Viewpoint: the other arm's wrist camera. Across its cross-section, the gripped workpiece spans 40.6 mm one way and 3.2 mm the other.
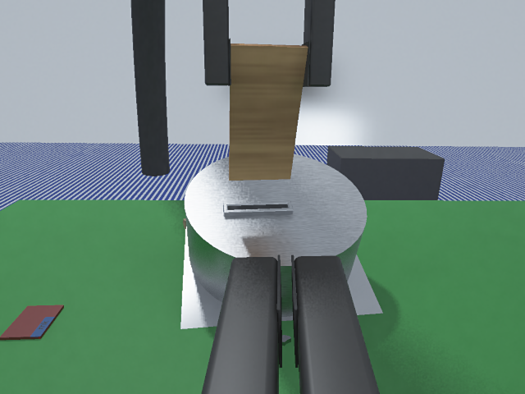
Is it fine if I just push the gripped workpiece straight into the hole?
Yes. It's lined up and straight, so push it straight in.
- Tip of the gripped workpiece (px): (259, 178)
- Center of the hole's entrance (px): (258, 206)
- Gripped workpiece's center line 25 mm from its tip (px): (262, 145)
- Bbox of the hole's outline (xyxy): [227, 203, 288, 209]
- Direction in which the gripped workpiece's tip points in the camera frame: [-0.06, 0.80, 0.60]
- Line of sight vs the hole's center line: 50.9°
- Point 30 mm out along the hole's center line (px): (260, 170)
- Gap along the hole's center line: 22.9 mm
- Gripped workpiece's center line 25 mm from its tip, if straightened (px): (262, 145)
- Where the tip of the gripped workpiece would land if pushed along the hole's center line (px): (257, 205)
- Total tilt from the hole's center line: 0.1°
